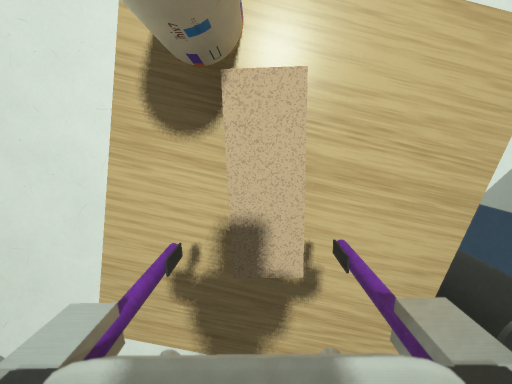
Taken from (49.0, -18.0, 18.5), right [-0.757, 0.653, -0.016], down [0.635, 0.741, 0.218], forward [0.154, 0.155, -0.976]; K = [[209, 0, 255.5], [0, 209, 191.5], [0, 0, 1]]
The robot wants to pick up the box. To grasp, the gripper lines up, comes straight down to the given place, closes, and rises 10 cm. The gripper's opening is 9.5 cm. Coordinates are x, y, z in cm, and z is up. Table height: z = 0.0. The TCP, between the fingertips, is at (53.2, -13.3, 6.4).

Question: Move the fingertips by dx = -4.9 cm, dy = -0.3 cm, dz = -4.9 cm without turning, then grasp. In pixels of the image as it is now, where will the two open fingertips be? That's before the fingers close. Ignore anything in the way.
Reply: (242, 183) and (359, 179)

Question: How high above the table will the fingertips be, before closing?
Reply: 1.5 cm

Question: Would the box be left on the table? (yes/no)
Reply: yes

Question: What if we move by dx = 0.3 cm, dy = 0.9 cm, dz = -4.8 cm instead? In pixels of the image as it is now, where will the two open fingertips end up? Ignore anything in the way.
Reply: (206, 232) and (316, 229)

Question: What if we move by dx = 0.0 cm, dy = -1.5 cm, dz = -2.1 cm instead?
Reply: (178, 220) and (309, 217)

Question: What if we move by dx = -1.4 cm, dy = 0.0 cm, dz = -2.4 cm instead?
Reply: (207, 222) and (336, 219)

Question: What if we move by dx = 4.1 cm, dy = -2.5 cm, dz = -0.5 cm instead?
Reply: (115, 256) and (257, 253)
